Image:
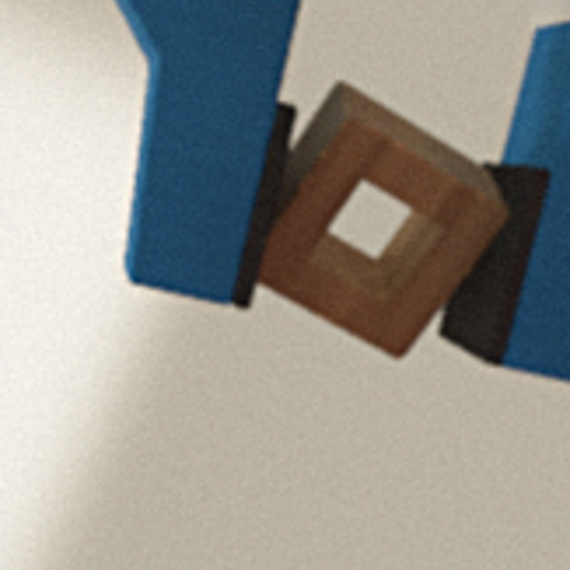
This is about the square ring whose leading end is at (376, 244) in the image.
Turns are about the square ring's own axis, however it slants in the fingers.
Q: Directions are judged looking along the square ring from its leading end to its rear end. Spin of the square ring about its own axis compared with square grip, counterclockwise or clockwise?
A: Clockwise
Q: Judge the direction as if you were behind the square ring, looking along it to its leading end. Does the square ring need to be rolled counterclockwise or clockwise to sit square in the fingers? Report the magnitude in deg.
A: Clockwise, 17°
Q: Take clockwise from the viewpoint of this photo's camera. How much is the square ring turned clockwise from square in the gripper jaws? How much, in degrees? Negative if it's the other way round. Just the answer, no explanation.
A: 17
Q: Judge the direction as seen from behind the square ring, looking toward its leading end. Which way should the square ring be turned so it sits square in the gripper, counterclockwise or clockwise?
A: Clockwise
